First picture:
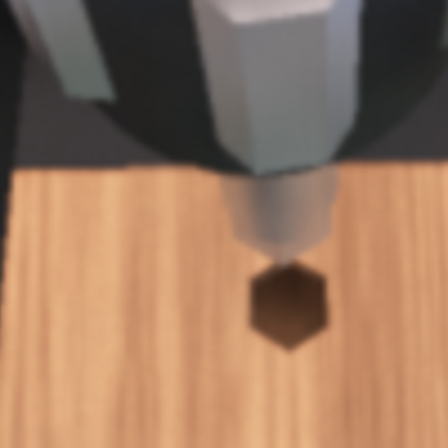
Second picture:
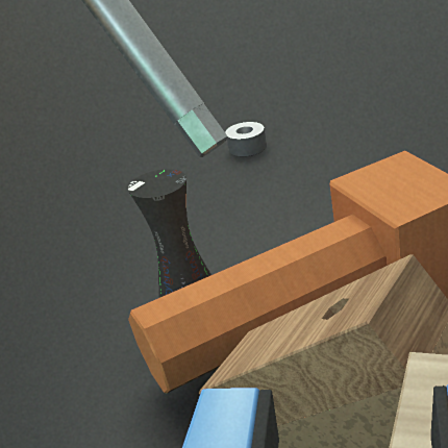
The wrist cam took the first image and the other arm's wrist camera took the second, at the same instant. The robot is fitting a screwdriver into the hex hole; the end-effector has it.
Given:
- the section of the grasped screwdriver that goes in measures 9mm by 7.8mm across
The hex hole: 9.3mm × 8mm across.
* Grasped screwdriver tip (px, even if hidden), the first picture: (281, 208)
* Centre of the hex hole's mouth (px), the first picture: (288, 302)
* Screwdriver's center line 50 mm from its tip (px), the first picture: (266, 36)
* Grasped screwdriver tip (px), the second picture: (214, 148)
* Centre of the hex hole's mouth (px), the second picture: (335, 308)
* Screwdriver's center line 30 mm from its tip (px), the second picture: (137, 43)
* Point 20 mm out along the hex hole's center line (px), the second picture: (286, 250)
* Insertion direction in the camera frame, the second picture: [0.61, 0.76, 0.24]
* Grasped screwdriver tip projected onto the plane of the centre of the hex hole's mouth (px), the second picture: (340, 301)
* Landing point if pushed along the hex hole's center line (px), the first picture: (288, 268)
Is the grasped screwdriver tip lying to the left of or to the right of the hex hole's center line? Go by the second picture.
Right
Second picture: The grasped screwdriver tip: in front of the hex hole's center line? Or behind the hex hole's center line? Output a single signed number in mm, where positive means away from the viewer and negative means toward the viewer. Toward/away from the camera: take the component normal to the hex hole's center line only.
2
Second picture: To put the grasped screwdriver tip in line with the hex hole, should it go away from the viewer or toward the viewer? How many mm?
Toward, 2 mm
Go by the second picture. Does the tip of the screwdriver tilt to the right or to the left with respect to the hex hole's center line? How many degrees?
Left, 3°
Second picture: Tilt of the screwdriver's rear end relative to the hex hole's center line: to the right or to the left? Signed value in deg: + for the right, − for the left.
3
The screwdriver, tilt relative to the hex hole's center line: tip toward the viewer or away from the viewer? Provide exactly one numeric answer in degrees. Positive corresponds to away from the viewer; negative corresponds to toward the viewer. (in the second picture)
-3
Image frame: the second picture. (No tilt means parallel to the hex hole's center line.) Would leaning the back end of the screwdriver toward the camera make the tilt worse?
No
